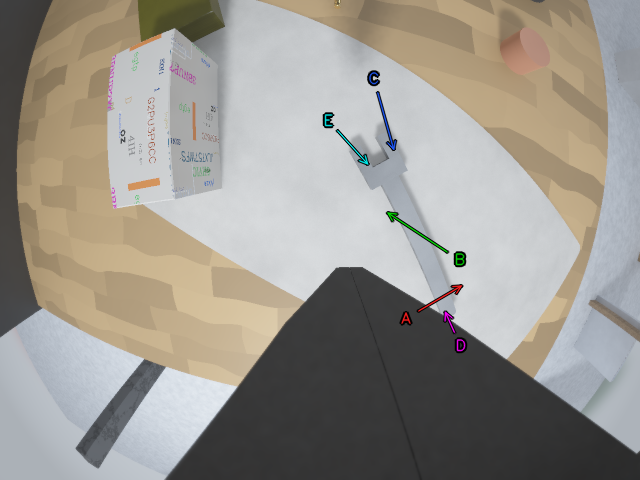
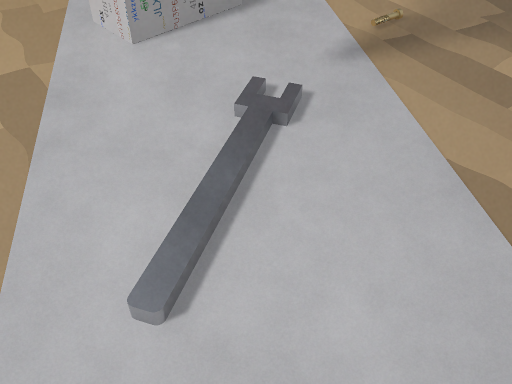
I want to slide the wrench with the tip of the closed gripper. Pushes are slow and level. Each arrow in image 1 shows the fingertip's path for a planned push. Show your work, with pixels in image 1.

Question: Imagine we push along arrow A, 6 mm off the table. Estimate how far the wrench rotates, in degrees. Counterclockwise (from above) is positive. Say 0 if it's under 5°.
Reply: Center of mass: [413, 230]
Path: [418, 311] to [461, 286]
Looking along the push, its line passes 83 mm right of the center of mass.
Pushing on the right turns it counterclockwise.
Answer: 18
